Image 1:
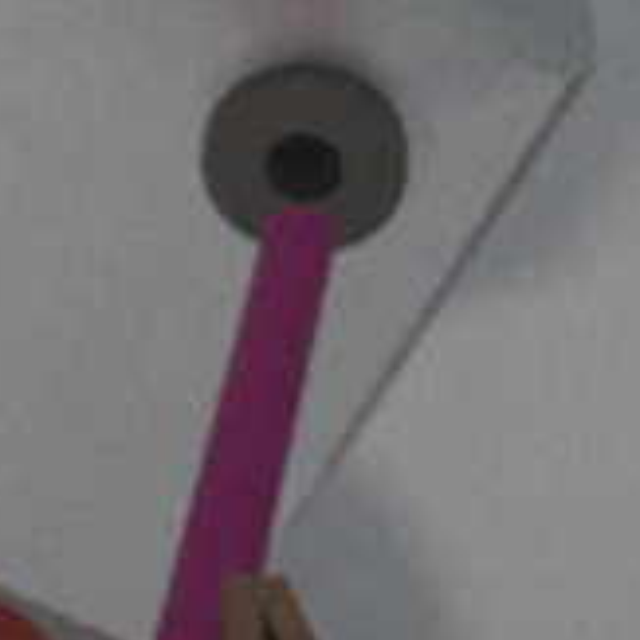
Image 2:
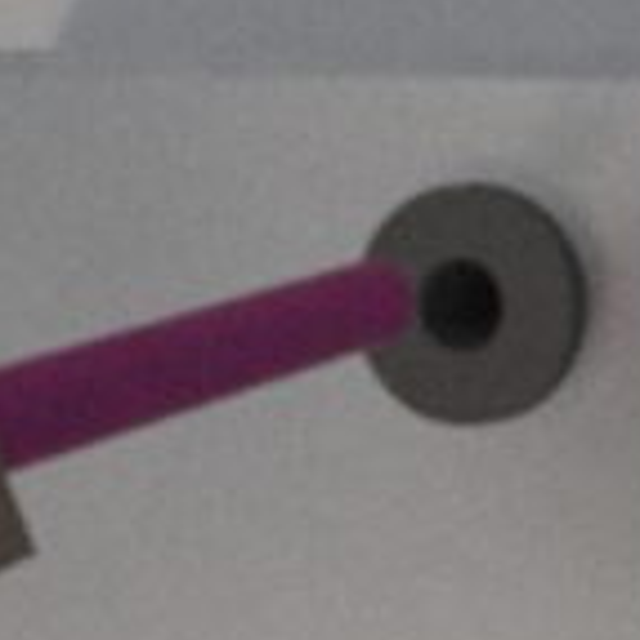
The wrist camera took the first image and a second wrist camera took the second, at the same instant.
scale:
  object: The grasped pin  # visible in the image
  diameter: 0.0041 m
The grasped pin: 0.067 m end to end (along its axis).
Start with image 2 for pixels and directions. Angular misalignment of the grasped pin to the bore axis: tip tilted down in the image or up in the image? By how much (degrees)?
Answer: 6 degrees up
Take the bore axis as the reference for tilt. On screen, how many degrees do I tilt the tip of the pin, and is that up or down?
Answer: 6°, down
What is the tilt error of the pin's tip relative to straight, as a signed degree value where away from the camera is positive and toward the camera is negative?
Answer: -5°
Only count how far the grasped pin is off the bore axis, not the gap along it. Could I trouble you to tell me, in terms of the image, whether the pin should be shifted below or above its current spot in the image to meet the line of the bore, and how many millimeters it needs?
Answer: Below, 0.7 mm
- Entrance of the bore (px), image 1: (304, 168)
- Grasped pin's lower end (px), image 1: (300, 235)
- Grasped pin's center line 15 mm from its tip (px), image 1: (254, 422)
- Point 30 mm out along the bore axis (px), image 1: (284, 517)
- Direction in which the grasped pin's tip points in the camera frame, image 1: [0.23, -0.44, 0.87]
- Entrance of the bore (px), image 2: (461, 305)
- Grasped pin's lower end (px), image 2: (376, 301)
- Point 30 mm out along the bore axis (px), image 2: (105, 354)
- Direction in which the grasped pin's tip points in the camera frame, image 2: [0.42, -0.11, 0.90]
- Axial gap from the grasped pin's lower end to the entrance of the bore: 8.0 mm
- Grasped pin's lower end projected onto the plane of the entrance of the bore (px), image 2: (455, 291)
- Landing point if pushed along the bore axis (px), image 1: (305, 157)
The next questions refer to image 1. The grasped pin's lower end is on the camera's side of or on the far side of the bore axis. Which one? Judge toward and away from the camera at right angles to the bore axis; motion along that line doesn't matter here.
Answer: Camera's side
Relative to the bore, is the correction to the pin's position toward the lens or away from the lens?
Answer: Away from the lens
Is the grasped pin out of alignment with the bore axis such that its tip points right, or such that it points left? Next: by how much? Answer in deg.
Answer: 7 degrees right
